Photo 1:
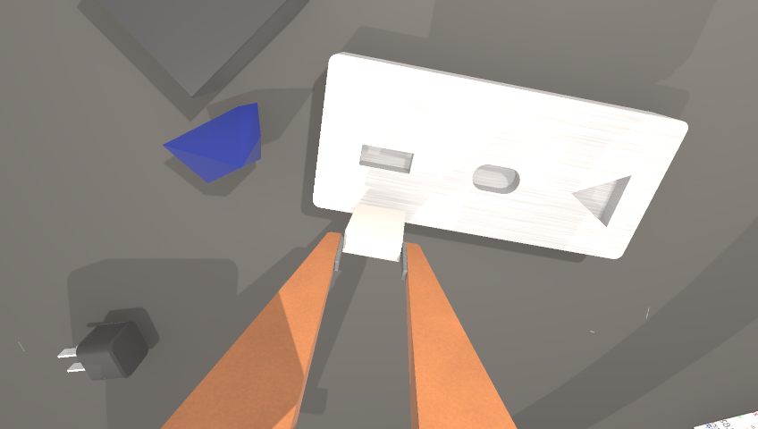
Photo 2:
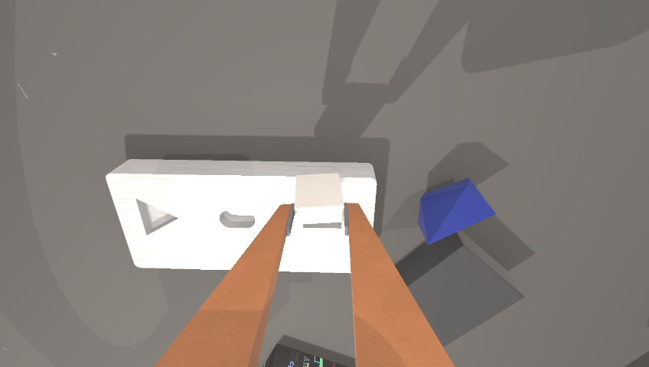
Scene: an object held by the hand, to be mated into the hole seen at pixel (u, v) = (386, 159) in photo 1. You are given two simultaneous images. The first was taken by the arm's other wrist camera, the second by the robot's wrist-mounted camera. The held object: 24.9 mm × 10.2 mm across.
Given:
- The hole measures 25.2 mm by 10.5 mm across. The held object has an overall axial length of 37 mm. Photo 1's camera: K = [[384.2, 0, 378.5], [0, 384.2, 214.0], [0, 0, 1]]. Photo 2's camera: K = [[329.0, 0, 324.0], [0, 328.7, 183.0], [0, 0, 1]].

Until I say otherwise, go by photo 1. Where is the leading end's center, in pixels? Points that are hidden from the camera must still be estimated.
[380, 215]

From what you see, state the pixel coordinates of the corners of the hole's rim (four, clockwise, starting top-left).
[362, 144], [413, 153], [409, 174], [359, 164]

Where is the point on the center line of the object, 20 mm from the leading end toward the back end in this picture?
[376, 231]

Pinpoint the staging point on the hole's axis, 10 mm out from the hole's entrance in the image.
[385, 165]

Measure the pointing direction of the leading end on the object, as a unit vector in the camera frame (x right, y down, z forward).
[0.10, -0.36, 0.93]

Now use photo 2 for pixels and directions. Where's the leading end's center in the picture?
[317, 180]

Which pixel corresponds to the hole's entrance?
[322, 221]

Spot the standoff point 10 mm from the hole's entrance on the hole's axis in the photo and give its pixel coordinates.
[321, 230]

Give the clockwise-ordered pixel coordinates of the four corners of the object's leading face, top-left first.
[298, 175], [336, 173], [336, 185], [299, 187]

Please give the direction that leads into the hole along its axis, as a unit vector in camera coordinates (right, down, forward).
[0.03, -0.45, 0.89]

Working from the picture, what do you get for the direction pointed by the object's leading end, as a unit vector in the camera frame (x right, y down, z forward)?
[-0.04, -0.49, 0.87]

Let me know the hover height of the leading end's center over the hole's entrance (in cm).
0.12 cm

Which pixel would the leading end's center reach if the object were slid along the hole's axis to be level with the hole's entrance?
[317, 179]

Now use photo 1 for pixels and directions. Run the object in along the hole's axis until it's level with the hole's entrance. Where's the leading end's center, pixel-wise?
[380, 214]

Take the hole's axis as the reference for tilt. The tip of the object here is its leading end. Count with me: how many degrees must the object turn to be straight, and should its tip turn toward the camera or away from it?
3 degrees, toward the camera.

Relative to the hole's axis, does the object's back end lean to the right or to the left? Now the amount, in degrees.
Left, 4°

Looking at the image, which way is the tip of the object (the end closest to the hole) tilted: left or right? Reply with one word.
right

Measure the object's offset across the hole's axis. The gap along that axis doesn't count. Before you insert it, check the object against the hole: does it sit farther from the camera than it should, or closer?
Farther

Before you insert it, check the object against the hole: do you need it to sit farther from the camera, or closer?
Closer

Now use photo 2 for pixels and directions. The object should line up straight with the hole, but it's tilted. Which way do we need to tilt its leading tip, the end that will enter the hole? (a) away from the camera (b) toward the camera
a

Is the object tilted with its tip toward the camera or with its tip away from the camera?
It's tilted 2° with its tip toward the camera.
